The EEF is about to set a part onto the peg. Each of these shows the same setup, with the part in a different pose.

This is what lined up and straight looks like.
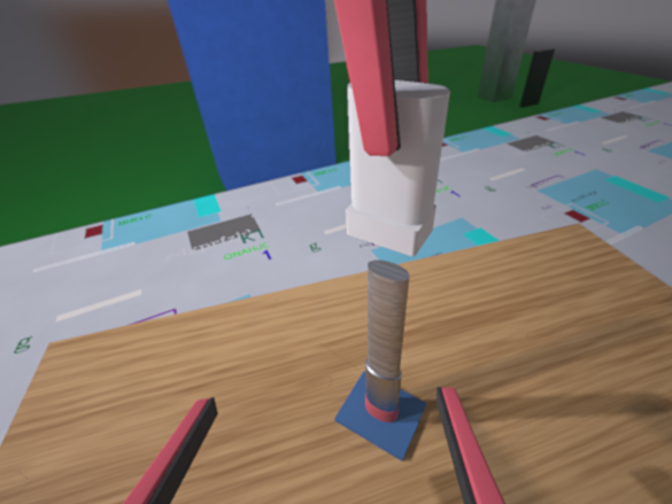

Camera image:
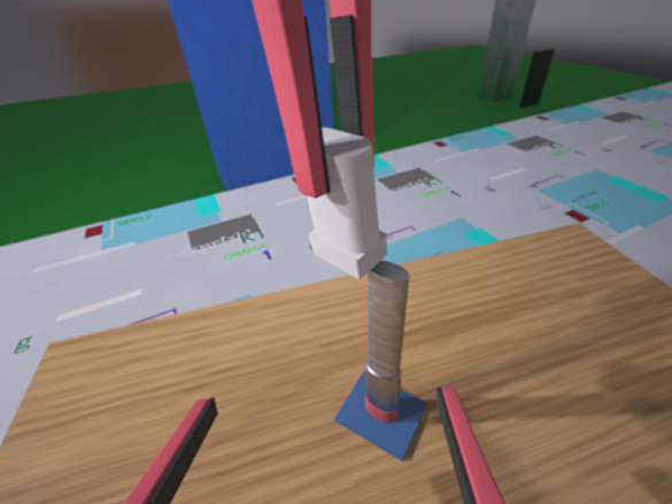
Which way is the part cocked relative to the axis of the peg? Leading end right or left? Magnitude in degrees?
Right, 5 degrees

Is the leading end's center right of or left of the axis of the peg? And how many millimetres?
Left, 13.4 mm

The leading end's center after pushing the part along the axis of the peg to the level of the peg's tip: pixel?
(350, 256)

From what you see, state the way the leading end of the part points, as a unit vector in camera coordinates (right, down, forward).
[0.11, 0.75, 0.65]

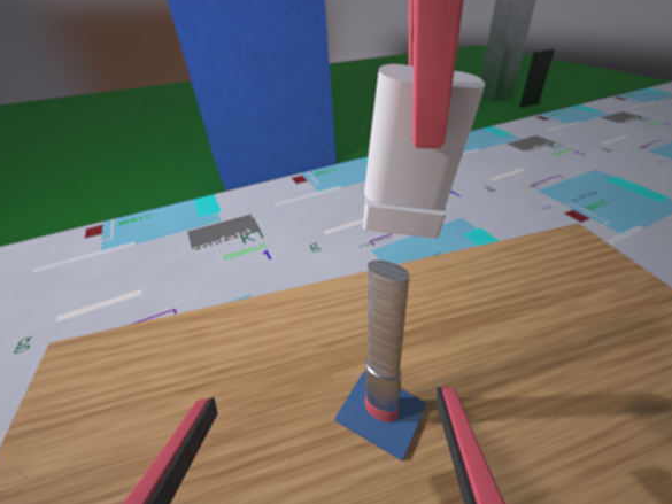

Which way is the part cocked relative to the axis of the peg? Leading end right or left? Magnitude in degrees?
Left, 7 degrees

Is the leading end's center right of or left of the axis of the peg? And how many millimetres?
Right, 3.0 mm

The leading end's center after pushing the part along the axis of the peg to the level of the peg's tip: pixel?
(397, 263)

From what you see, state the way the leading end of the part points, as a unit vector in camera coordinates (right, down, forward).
[-0.09, 0.74, 0.67]

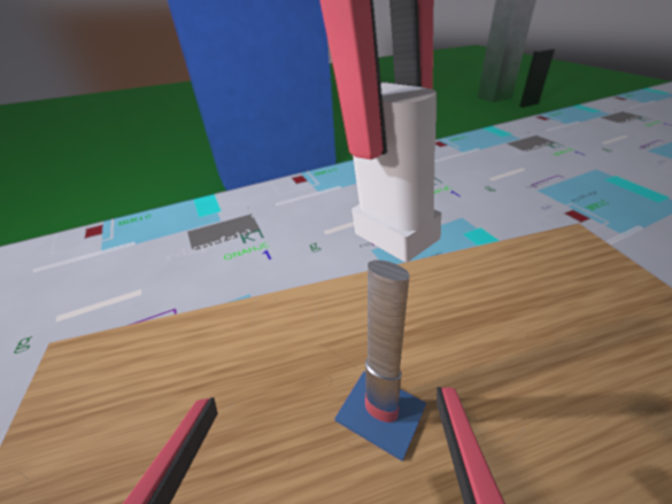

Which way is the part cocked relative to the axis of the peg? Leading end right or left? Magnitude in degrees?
Right, 6 degrees

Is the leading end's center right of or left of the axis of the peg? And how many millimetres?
Right, 2.1 mm

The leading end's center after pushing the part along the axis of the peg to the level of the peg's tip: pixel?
(394, 271)

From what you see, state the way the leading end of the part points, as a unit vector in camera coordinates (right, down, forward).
[0.11, 0.79, 0.60]
